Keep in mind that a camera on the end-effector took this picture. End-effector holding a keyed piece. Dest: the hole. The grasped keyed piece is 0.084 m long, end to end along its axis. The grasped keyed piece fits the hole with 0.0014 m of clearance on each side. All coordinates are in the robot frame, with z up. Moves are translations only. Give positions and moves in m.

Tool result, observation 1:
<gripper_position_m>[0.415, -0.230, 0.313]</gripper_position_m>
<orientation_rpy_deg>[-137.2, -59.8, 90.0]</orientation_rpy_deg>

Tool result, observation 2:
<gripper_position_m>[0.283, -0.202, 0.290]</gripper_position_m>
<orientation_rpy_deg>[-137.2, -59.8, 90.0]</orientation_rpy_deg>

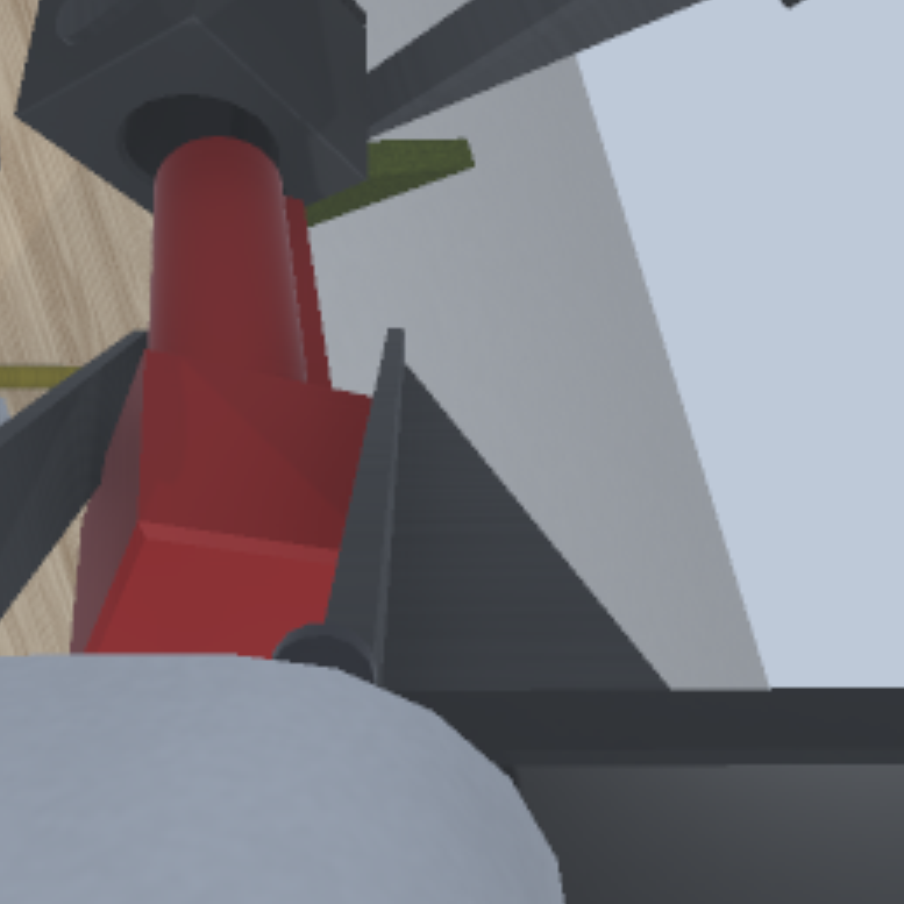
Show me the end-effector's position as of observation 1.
[0.415, -0.230, 0.313]

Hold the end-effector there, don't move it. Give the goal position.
[0.283, -0.202, 0.290]
